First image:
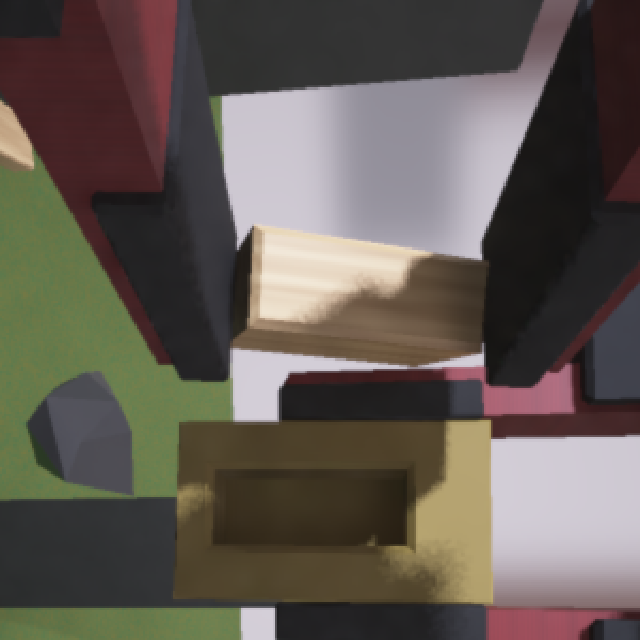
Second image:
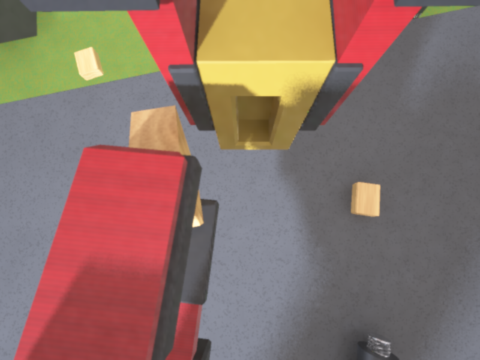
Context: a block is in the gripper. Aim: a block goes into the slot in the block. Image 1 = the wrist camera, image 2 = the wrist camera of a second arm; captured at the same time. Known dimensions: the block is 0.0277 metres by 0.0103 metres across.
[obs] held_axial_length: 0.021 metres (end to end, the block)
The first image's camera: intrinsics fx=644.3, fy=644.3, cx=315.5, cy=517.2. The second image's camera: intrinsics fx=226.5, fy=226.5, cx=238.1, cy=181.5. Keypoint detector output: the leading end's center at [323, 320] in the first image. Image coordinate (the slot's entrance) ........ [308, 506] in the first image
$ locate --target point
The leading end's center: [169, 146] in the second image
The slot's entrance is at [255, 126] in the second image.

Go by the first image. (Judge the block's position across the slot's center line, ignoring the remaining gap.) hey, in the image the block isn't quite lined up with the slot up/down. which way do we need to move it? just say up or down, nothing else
down

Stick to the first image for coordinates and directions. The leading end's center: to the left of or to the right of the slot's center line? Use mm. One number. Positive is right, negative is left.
2.7

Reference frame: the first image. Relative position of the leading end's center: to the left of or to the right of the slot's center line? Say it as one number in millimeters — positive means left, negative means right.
-2.7

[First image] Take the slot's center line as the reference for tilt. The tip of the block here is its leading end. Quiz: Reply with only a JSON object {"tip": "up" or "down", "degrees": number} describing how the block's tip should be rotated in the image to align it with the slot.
{"tip": "down", "degrees": 14}

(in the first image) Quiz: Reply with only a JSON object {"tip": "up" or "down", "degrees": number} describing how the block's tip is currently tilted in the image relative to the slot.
{"tip": "up", "degrees": 14}

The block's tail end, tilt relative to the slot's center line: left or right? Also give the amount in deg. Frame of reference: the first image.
right, 20 degrees

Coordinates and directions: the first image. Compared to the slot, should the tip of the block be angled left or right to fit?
Right.

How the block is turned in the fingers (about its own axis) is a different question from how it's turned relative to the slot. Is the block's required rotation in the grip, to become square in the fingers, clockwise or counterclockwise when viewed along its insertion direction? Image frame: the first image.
Counterclockwise

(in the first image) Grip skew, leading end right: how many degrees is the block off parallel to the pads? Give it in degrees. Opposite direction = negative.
-17

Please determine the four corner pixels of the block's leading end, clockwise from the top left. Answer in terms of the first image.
[232, 276], [411, 300], [406, 360], [229, 341]

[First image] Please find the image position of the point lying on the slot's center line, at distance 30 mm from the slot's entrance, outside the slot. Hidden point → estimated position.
[284, 470]

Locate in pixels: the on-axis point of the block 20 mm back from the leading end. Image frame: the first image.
[377, 292]

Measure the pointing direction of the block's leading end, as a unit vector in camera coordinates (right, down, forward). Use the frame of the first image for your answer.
[-0.28, -0.14, 0.95]

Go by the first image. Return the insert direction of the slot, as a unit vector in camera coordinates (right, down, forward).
[0.07, 0.10, 0.99]

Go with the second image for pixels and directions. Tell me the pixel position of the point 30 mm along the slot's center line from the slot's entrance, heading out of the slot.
[256, 225]

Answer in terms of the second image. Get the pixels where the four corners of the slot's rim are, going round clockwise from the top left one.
[235, 98], [282, 98], [269, 144], [238, 144]

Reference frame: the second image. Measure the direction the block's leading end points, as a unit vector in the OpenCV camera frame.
[-0.21, -0.81, 0.55]

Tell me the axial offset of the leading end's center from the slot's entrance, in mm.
7.6 mm

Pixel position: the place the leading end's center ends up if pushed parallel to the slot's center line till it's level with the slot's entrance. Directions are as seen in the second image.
[171, 122]

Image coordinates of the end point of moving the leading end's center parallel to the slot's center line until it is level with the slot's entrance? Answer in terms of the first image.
[326, 340]
